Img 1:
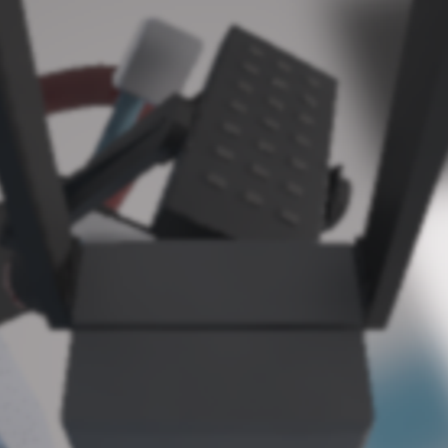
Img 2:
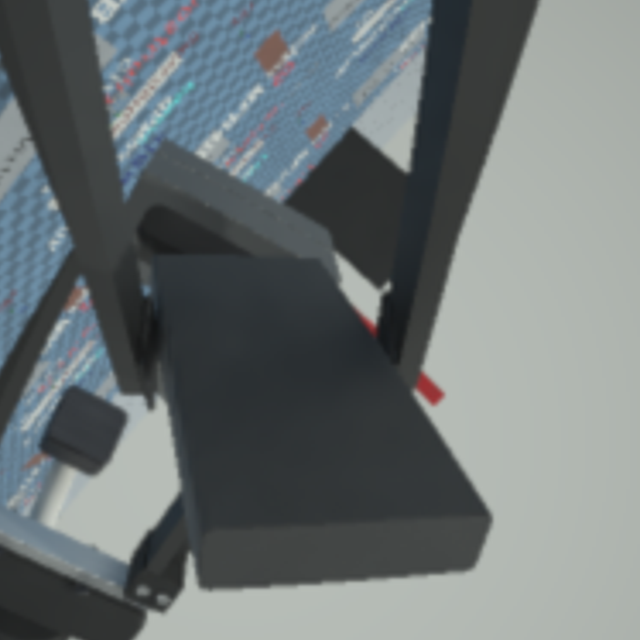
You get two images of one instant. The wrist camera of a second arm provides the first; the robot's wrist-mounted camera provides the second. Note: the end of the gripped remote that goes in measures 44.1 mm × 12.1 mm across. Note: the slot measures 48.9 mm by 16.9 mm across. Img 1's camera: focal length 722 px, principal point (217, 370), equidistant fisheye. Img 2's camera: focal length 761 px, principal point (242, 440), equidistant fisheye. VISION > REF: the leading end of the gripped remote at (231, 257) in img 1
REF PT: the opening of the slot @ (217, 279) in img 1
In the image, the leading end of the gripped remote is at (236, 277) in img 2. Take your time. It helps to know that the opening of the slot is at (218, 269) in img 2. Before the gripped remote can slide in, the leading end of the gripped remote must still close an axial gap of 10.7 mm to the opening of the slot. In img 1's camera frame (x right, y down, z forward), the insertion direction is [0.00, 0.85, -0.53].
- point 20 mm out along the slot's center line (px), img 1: (217, 219)
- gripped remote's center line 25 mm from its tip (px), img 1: (246, 195)
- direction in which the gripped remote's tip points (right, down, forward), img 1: [-0.18, 0.79, -0.58]
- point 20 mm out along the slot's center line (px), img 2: (213, 297)
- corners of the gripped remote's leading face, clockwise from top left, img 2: (150, 253), (323, 257), (316, 300), (148, 298)
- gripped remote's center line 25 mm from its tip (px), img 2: (254, 319)
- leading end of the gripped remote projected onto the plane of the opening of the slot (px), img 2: (237, 263)
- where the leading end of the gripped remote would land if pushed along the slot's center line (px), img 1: (232, 290)
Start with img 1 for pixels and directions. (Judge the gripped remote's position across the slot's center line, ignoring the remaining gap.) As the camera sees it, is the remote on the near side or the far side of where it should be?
the far side
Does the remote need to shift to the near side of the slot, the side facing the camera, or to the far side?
near
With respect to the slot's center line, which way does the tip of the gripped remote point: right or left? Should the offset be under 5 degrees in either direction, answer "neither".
left
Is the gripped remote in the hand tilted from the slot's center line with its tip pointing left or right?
left
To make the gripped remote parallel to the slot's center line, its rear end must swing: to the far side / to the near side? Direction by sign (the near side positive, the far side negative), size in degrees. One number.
+4
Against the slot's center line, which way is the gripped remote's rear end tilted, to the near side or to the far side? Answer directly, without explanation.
far side
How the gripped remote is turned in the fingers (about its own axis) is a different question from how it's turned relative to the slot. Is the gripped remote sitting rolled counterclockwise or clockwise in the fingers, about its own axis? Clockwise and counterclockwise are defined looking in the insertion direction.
clockwise
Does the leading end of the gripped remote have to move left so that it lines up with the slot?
yes
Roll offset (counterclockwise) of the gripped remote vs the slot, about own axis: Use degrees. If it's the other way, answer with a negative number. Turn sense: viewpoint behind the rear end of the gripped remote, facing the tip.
+25
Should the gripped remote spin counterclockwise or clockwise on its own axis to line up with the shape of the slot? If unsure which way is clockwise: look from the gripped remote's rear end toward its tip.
clockwise
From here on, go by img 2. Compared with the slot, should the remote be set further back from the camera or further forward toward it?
Further back
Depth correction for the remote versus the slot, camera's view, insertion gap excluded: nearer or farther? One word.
farther
